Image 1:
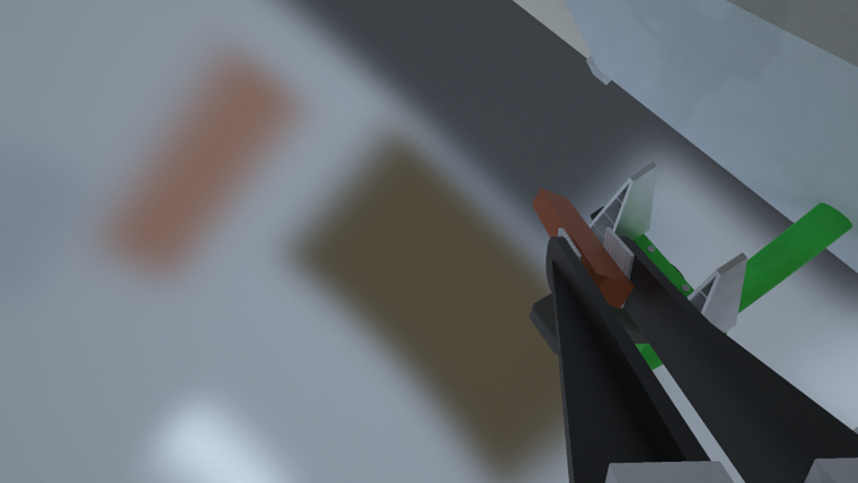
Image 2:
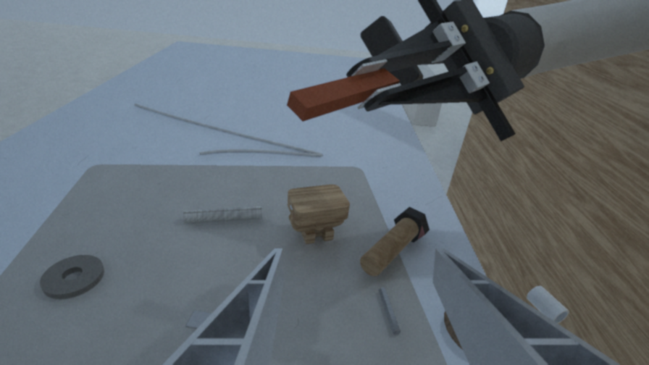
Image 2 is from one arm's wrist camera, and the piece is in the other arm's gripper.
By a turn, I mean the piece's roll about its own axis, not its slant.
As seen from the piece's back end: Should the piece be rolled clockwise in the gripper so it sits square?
no
